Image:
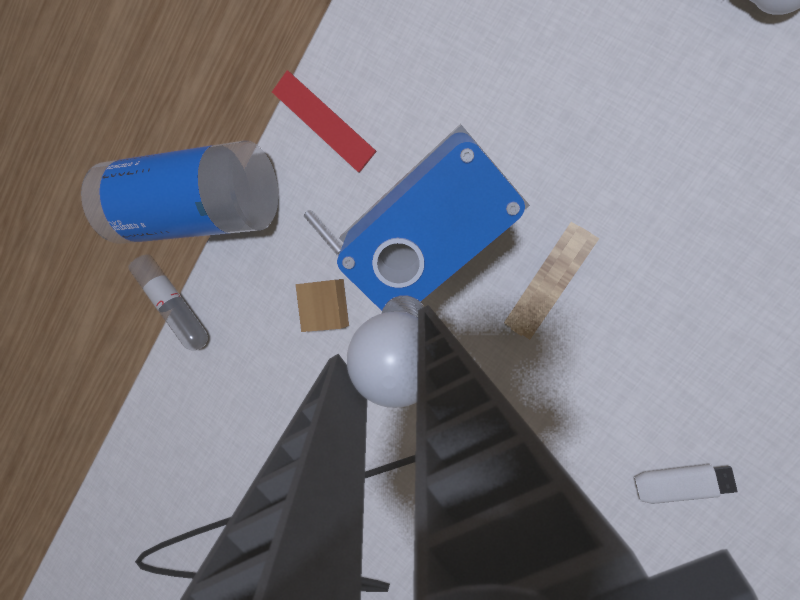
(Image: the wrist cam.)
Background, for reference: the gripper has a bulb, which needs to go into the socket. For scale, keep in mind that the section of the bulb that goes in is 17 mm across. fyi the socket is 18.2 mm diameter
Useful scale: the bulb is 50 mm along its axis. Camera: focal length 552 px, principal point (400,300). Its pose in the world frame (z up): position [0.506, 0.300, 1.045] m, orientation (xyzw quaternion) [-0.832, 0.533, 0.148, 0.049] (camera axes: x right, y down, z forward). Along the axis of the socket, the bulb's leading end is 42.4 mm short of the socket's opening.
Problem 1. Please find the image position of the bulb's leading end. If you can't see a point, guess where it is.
(404,316)
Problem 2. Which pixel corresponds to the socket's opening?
(398,263)
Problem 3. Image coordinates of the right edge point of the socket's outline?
(419,264)
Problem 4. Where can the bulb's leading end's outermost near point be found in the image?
(405,296)
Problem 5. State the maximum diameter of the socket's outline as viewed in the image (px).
42 px
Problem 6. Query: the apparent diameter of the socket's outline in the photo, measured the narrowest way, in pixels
40 px
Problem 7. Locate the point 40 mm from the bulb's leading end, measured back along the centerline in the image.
(392,366)
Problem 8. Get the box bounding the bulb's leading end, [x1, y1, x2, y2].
[383, 296, 425, 335]
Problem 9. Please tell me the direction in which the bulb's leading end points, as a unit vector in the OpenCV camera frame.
[0.10, -0.34, 0.93]
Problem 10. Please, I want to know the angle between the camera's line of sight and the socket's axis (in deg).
19°
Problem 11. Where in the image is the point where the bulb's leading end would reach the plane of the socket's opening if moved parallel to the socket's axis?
(406,275)
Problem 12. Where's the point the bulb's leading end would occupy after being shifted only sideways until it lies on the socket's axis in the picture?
(395,302)
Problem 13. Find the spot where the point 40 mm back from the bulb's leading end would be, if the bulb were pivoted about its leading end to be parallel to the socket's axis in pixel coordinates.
(403,372)
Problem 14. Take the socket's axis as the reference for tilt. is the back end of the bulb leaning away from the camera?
no
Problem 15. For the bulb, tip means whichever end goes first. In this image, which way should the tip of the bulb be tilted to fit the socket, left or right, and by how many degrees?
Left, 5 degrees
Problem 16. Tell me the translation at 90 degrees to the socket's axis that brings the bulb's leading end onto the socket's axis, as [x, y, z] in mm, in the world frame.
[3.5, 4.5, 2.5]
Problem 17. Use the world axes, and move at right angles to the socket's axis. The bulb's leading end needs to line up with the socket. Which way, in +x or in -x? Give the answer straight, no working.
+x
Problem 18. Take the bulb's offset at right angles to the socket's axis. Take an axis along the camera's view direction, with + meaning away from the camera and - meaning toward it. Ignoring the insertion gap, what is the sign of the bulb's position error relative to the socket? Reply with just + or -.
+
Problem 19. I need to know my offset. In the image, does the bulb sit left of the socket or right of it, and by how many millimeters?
Right of it, 4 mm
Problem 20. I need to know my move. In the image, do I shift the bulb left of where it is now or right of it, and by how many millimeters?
Left of it, 4 mm
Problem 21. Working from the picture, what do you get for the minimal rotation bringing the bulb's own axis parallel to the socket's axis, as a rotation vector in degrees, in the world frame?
[5, -1, 1]
